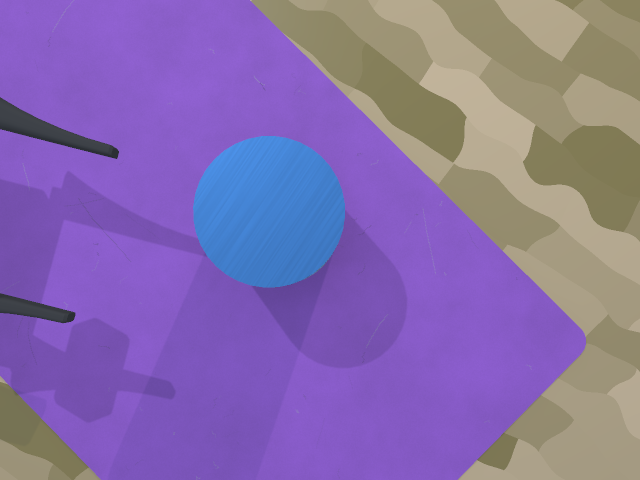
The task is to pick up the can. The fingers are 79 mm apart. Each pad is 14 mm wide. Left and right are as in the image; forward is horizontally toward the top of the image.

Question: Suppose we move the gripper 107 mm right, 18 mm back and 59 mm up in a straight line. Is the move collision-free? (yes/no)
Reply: yes
